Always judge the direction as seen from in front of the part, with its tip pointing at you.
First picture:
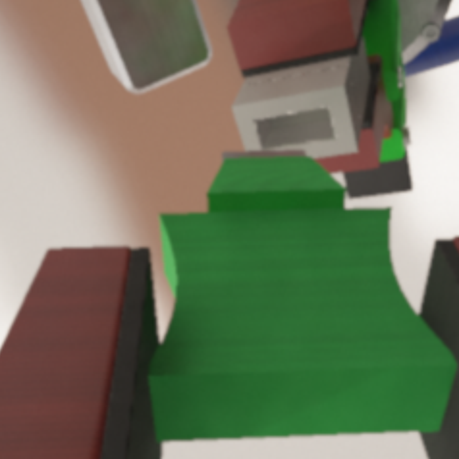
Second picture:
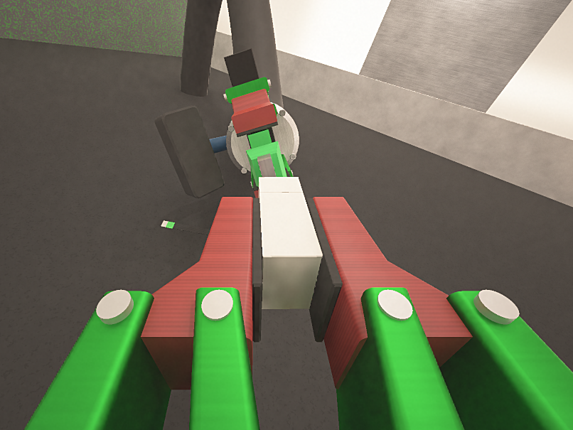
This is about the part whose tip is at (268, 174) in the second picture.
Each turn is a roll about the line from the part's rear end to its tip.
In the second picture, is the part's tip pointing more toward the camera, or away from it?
toward
